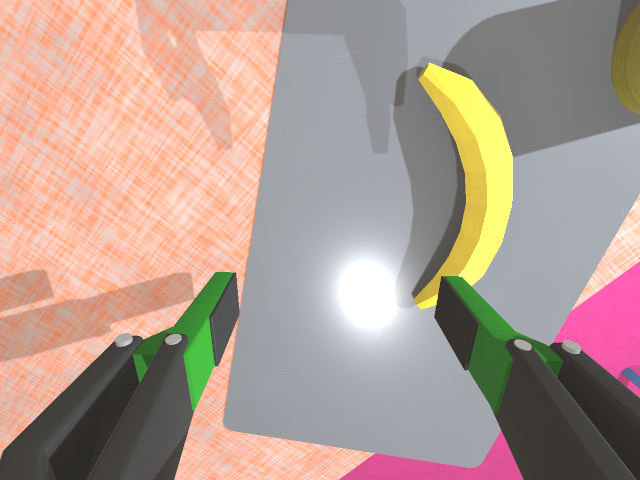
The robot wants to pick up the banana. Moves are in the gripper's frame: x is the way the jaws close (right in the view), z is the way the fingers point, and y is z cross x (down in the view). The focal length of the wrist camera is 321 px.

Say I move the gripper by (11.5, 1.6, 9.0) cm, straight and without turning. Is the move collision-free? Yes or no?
Yes

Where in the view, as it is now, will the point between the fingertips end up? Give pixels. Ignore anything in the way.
(484, 253)

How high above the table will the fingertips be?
1.2 cm

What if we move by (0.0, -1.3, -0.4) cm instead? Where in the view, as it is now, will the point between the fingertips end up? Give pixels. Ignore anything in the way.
(339, 274)

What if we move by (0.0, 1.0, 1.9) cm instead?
(335, 292)
